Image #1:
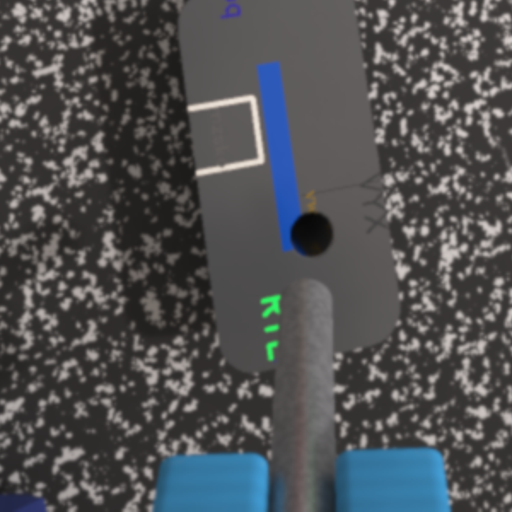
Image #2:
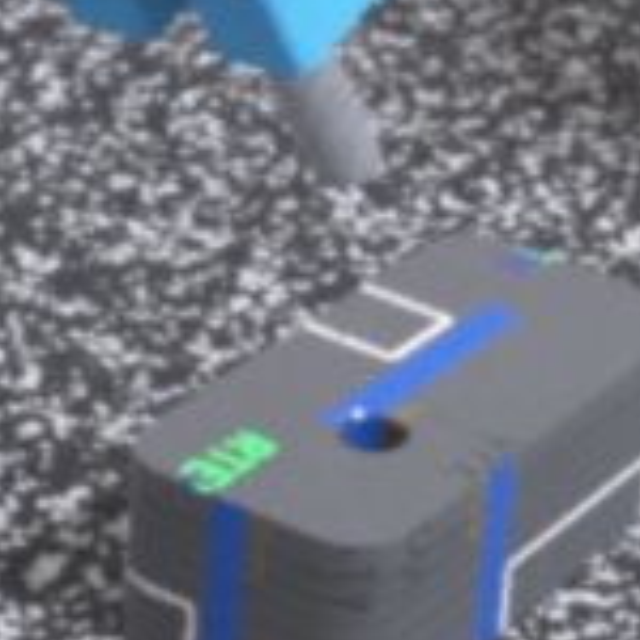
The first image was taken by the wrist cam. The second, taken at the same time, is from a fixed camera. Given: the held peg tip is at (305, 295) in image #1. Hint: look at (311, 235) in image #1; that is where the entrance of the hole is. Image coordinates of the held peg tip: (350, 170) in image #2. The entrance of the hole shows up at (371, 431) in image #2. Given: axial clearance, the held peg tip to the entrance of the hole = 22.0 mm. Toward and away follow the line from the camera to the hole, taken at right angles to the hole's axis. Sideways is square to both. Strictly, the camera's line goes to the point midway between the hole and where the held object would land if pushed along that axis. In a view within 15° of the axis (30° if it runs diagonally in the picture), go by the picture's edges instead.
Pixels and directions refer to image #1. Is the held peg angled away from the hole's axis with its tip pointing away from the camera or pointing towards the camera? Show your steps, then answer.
Tip at (305, 295)
20 mm back along its center line: (302, 474)
If it were straight, that would be at (339, 375)
The difference has a component of 77.9 px away from the camera
At about 11.95 px/mm, that's 77.9 / 11.95 = 6.5 mm
Its back end leans asin(6.5 / 20) = 19° that way, so its tip points towards the camera
Answer: Towards

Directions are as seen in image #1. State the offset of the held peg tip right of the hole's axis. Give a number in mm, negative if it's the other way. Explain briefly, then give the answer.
Tip at (305, 295), hole at (311, 235)
Gap along the axis ≈ 22.0 mm
Pushed straight in, it lands at (282, 239)
Its miss has a component of 28.1 px left
Scale that way ≈ 7.55 px/mm
Offset = 28.1 / 7.55 = 3.7 mm
Answer: -3.7
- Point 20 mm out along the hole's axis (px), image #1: (338, 283)
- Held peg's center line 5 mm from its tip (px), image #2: (328, 124)
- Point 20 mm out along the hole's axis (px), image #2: (389, 210)
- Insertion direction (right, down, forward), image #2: [-0.12, 0.88, 0.46]
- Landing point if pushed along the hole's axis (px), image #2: (331, 413)

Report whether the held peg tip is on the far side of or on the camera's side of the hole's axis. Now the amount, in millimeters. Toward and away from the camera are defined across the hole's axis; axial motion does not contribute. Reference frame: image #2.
2.3 mm to the far side

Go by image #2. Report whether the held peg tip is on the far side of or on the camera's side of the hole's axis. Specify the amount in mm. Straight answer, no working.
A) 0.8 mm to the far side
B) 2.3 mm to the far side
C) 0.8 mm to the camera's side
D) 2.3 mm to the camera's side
B
